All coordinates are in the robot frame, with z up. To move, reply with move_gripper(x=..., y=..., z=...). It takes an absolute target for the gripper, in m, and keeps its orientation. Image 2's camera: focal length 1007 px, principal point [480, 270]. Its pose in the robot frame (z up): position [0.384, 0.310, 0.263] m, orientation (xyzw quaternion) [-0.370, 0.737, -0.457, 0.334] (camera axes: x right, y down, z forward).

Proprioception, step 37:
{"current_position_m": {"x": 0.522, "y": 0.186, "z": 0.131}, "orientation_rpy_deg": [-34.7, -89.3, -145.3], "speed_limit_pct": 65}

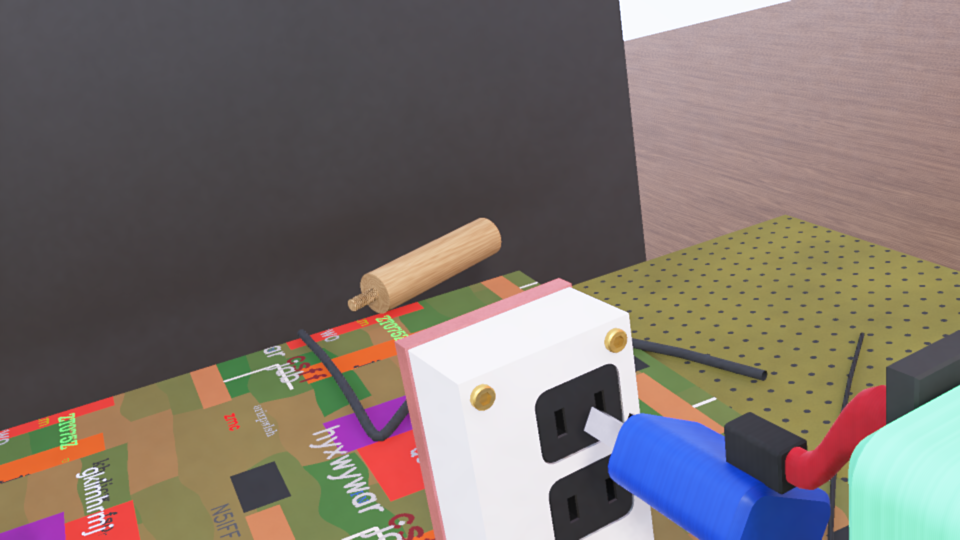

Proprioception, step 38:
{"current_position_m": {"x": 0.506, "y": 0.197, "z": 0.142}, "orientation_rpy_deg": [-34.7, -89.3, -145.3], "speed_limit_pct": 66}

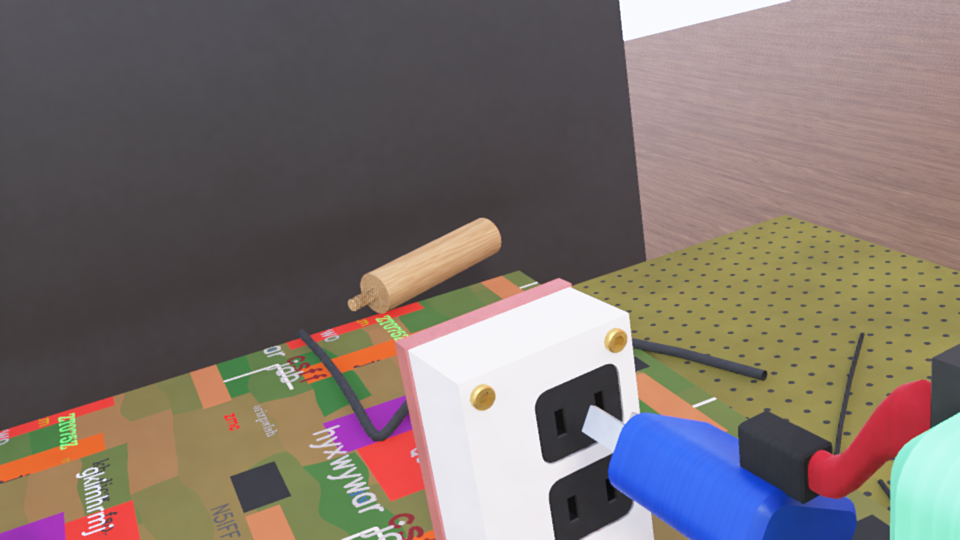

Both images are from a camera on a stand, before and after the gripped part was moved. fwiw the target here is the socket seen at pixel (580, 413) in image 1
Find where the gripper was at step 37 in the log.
{"x": 0.522, "y": 0.186, "z": 0.131}
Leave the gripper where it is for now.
move_gripper(x=0.506, y=0.197, z=0.142)
